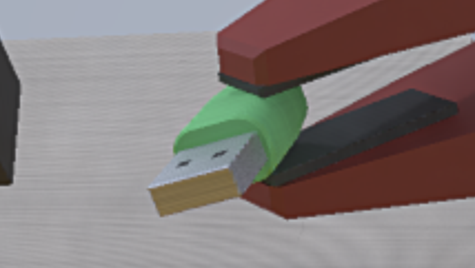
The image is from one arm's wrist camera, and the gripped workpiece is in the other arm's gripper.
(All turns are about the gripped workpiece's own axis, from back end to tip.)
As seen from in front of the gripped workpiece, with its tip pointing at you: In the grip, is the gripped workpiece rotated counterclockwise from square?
Yes
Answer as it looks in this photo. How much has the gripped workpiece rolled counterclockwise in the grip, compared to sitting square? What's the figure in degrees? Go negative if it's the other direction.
15.0
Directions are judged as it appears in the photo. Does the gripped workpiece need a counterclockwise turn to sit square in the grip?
No
